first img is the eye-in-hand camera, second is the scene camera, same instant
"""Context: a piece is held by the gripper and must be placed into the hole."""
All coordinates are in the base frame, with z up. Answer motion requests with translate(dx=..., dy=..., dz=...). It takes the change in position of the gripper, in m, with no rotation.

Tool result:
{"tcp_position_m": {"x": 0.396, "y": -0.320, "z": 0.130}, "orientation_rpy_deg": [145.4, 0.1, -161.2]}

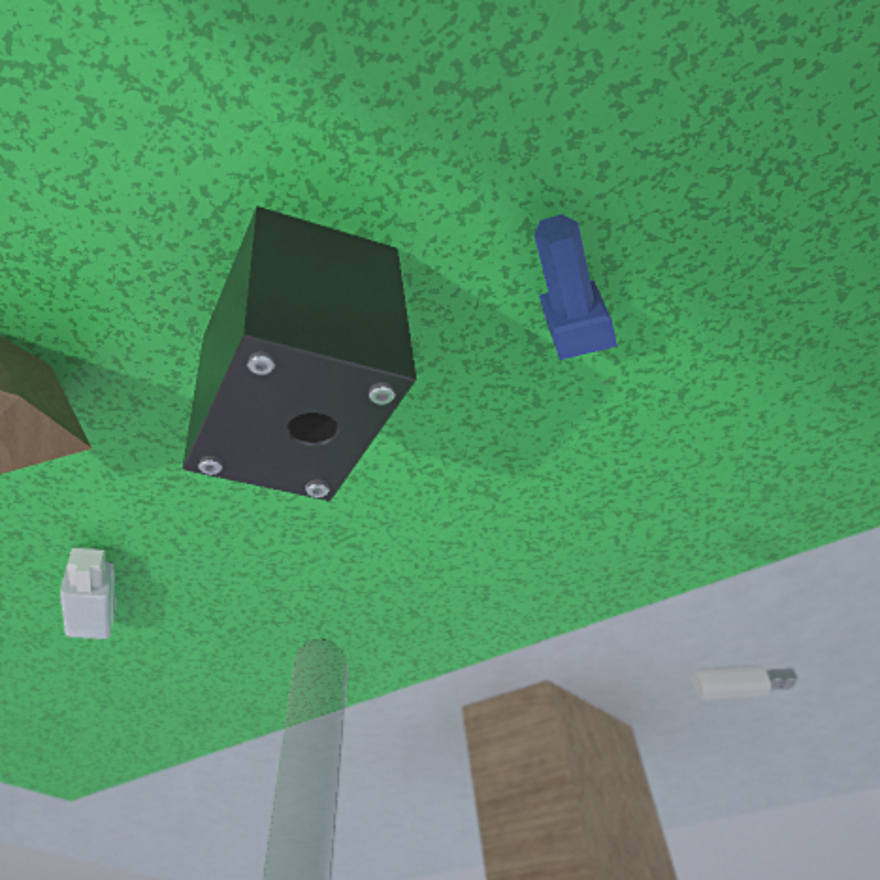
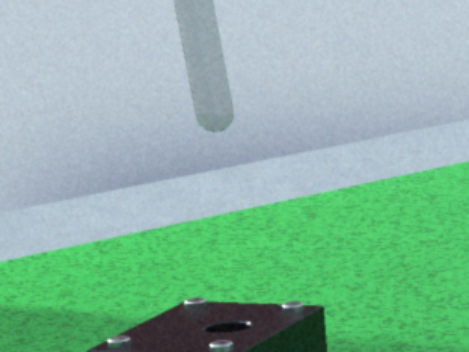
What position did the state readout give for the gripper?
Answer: {"x": 0.396, "y": -0.320, "z": 0.130}
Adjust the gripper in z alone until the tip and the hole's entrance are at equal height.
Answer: translate(dx=0.000, dy=0.000, dz=-0.045)
